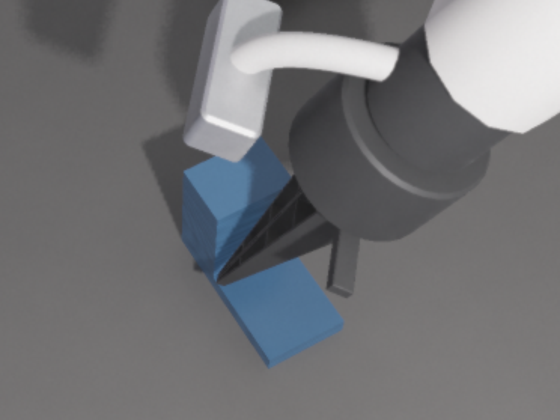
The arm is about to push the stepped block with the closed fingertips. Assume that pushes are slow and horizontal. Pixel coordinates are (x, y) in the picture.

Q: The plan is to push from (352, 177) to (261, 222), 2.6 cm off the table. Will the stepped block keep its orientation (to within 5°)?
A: Yes.
